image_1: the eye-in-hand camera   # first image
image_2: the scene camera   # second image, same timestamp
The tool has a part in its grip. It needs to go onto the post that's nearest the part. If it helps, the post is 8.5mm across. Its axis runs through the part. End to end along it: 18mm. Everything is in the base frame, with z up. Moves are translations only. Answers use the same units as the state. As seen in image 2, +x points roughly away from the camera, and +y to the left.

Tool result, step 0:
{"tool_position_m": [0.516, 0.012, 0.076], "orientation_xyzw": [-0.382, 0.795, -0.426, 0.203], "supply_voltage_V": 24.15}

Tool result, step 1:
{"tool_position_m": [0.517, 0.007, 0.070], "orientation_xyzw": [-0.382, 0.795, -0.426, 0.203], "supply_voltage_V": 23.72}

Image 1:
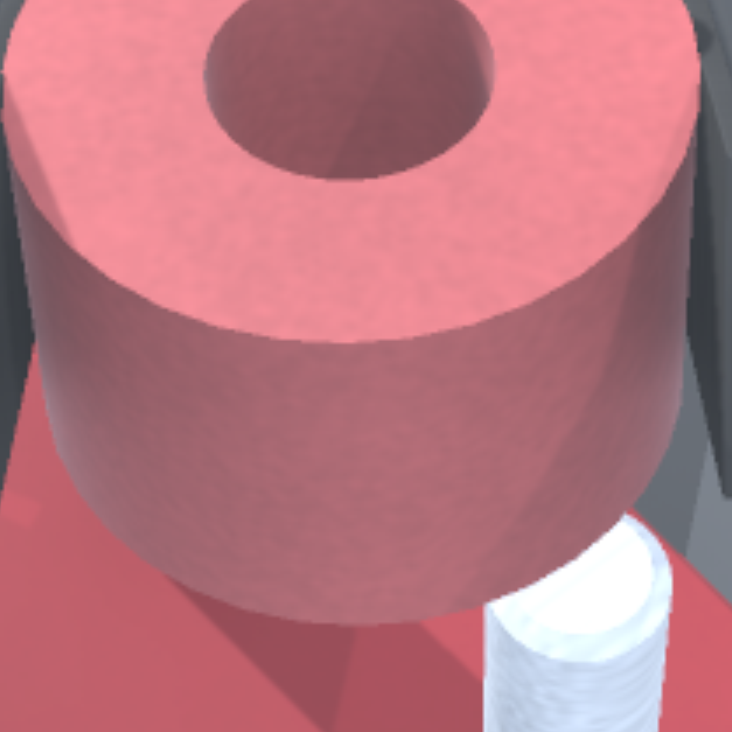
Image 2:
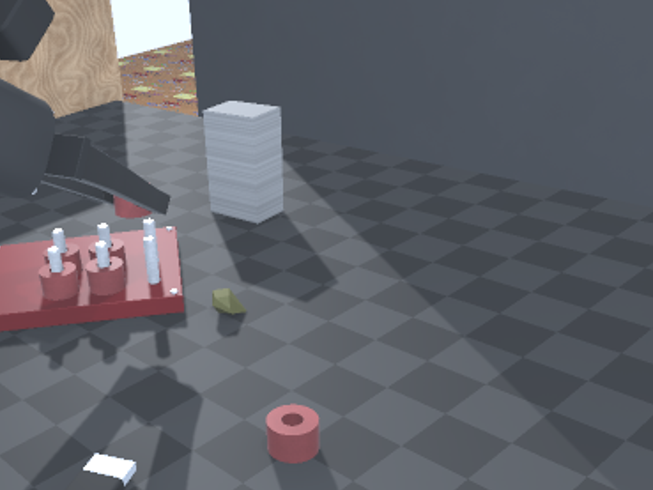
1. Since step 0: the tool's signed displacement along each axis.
[0.001, -0.005, -0.006]

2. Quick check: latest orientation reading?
[-0.382, 0.795, -0.426, 0.203]
